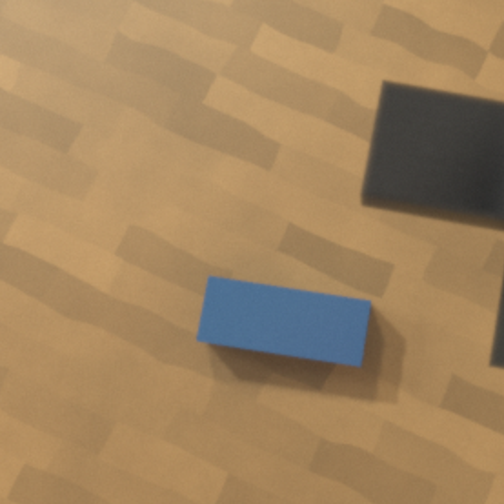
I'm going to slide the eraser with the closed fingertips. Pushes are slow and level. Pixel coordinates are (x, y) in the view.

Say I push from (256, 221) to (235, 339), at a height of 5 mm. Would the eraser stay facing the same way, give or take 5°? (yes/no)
no
